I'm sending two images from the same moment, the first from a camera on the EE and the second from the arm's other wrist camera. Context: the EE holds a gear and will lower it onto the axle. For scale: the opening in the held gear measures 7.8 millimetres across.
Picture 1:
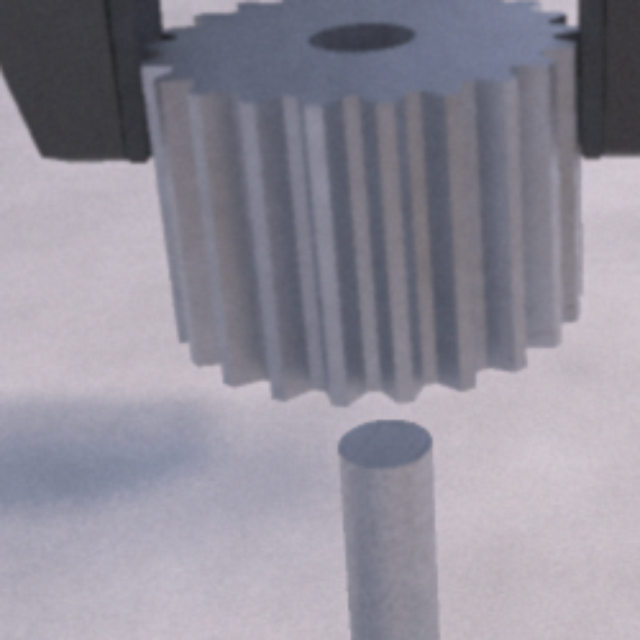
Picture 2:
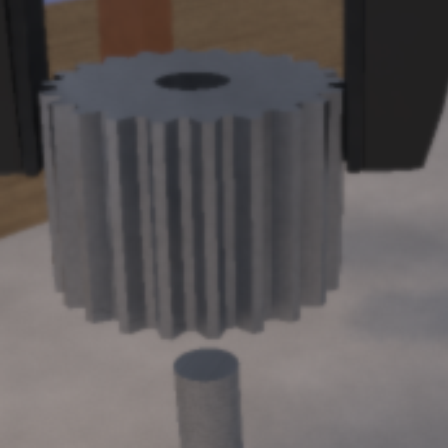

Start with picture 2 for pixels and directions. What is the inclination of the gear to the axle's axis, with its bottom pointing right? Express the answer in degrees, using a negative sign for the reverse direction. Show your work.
Bottom at (197, 272)
20 mm back along its center line: (192, 95)
If it were straight, that would be at (188, 96)
The difference has a component of 4.3 px right
At about 9.67 px/mm, that's 4.3 / 9.67 = 0.4 mm
Its rear end leans asin(0.4 / 20) = 1° that way, so its bottom points left
So: -1

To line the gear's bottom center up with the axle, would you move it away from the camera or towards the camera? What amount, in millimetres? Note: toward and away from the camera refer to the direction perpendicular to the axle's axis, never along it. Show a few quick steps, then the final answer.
Picture 2: bottom at (197, 272), axle at (206, 364)
Picture 1: bottom at (382, 302), axle at (385, 443)
Let g be the gap along the axis, d the offset away from picture 2's camera, and s the offset to the right in picture 2
s ≈ -0.3 mm
In picture 2 it looks 10.2 mm out along the axis: 0.86 g + 0.51 d = 10.2
In picture 1 it looks 10.9 mm out along the axis: 0.86 g - 0.52 d = 10.9
Solving: g = 12.3 mm, d = -0.7 mm
So: away, 0.7 mm
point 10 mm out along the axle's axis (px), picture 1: (379, 333)
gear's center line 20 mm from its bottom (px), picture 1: (364, 57)
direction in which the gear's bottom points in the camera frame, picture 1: [0.03, 0.93, 0.37]
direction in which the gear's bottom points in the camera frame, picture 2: [-0.01, 0.94, 0.34]
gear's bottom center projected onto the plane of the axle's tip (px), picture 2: (203, 368)
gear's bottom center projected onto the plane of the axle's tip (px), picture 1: (389, 437)
